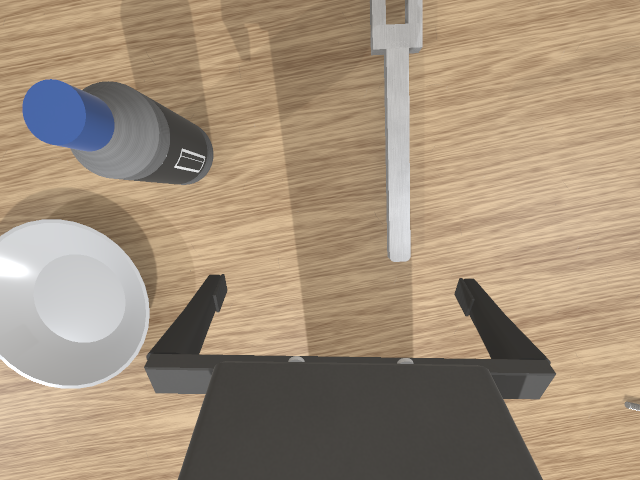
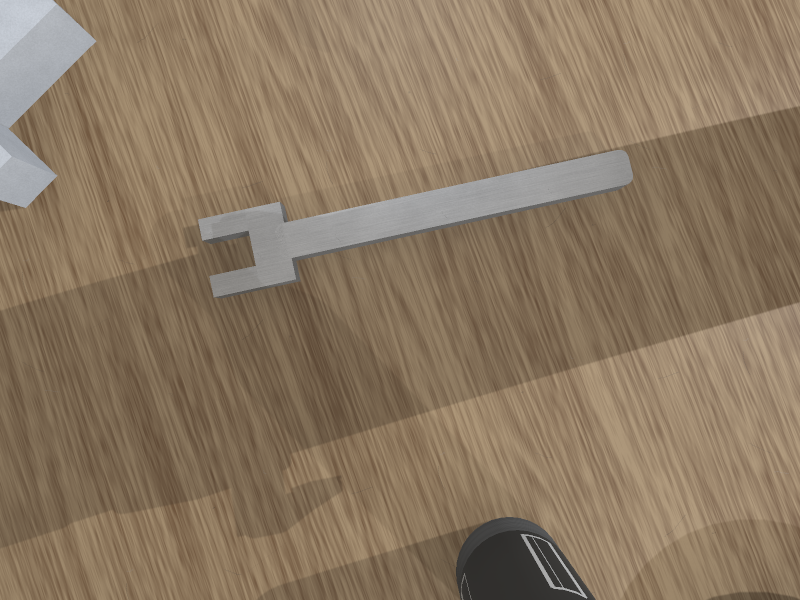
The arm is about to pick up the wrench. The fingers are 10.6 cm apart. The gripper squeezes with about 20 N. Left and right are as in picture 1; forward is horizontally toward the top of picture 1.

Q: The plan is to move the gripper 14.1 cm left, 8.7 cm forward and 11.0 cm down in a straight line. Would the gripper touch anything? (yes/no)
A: yes
